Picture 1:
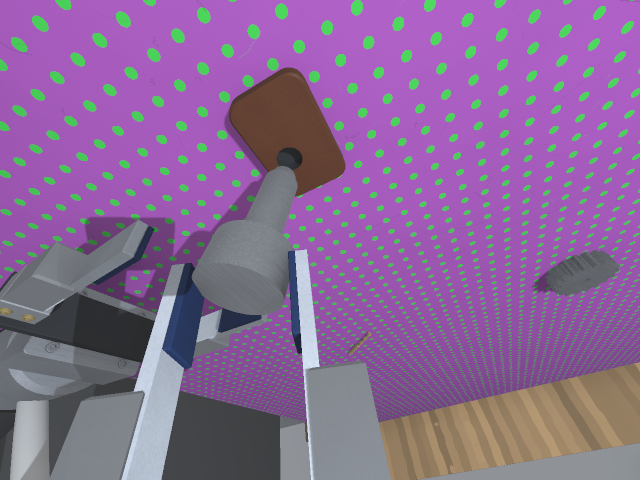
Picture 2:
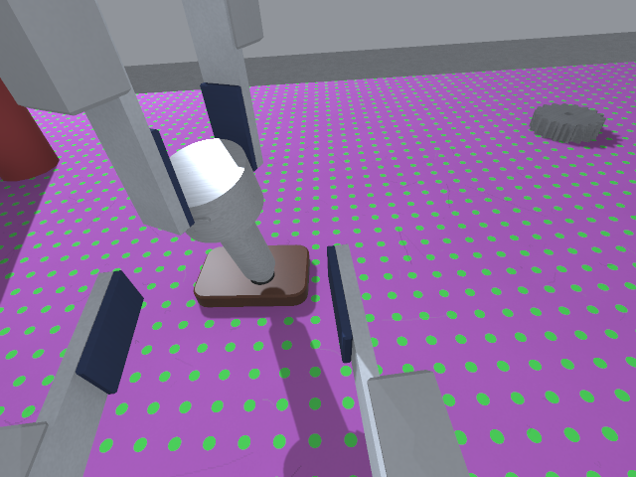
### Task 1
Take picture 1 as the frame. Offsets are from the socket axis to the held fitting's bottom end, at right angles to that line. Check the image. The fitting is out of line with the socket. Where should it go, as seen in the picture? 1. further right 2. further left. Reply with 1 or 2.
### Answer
1
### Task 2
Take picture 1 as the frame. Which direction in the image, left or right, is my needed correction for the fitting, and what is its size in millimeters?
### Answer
Right, 3 mm
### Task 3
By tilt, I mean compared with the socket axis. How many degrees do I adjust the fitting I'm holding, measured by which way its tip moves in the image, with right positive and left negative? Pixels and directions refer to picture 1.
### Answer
-15°
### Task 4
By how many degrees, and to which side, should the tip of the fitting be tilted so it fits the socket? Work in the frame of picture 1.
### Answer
15° to the left
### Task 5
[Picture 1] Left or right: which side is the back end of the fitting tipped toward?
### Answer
Left
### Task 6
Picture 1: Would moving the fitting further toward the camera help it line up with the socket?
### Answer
Yes
